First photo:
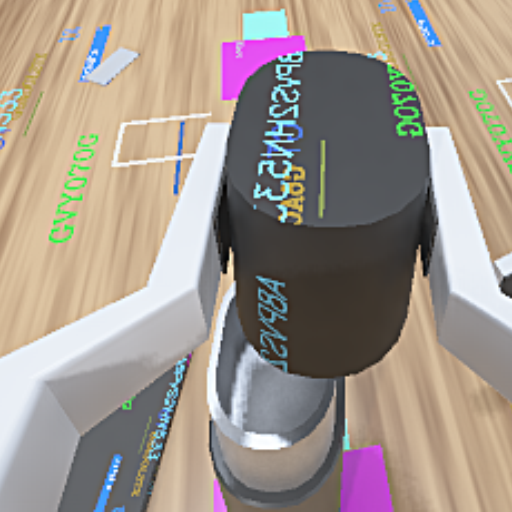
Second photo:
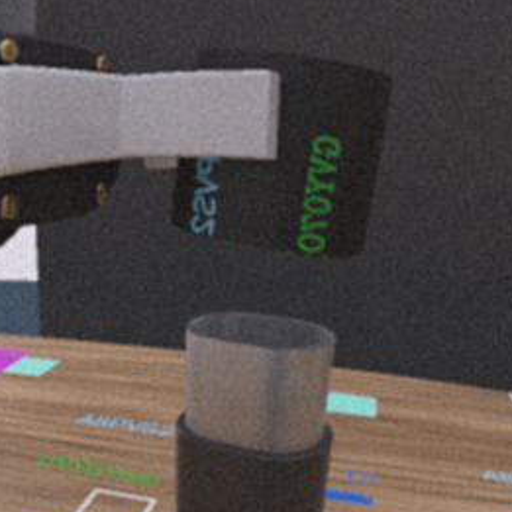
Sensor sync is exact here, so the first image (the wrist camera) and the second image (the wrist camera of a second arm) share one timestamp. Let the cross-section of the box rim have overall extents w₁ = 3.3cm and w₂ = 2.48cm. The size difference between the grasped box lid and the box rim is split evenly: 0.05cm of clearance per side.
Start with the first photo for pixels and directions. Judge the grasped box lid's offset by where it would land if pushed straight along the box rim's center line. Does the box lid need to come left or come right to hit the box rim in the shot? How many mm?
Left, 10.0 mm
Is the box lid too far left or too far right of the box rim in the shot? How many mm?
Right, 10.0 mm
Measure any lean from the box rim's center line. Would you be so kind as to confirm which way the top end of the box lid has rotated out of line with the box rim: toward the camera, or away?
Away
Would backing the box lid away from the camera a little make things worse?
Yes
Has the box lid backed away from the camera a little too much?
Yes
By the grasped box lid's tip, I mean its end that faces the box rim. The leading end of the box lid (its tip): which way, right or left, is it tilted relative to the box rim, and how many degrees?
Left, 2°
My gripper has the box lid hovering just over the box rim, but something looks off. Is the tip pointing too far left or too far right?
Too far left.
